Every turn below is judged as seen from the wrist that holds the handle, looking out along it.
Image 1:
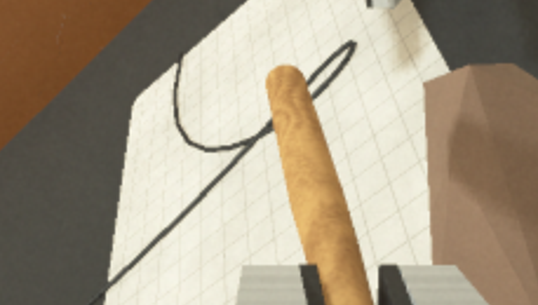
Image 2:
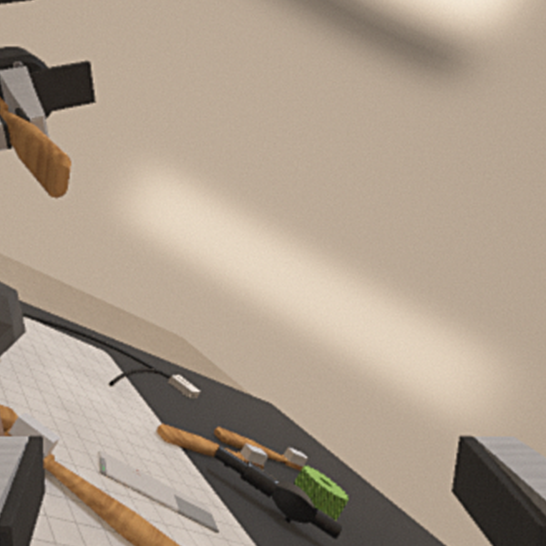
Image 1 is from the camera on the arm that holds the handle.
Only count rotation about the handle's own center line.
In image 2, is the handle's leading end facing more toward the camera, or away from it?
toward
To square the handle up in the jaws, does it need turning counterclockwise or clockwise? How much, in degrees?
clockwise, 17°
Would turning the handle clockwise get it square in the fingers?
yes
